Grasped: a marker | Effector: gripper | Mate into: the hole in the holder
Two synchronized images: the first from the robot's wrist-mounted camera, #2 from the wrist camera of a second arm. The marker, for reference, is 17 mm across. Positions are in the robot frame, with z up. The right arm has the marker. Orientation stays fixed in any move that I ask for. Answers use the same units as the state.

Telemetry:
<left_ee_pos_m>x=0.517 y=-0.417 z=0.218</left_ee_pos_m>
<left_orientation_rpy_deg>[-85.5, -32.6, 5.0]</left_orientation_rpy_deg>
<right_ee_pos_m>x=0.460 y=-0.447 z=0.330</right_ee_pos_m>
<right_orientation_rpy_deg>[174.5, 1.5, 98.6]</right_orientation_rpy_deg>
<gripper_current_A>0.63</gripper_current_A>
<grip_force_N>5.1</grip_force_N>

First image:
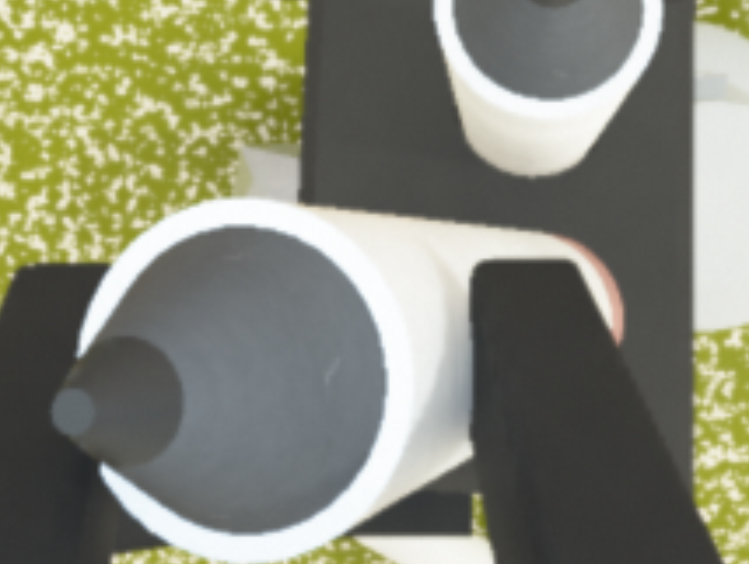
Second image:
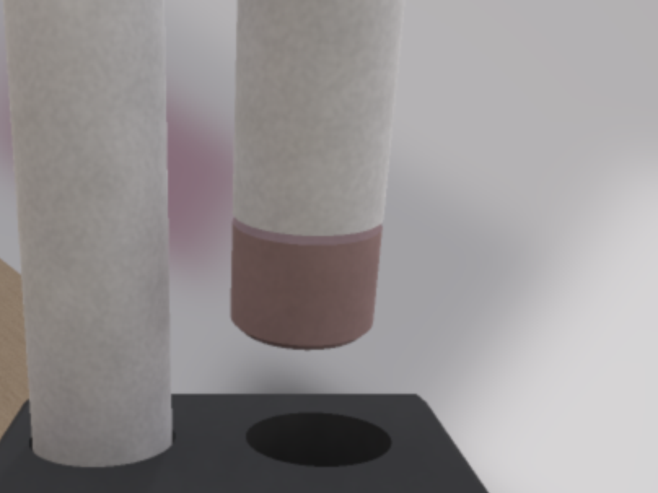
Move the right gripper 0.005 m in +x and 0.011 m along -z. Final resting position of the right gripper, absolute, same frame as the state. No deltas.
x=0.465 y=-0.447 z=0.319
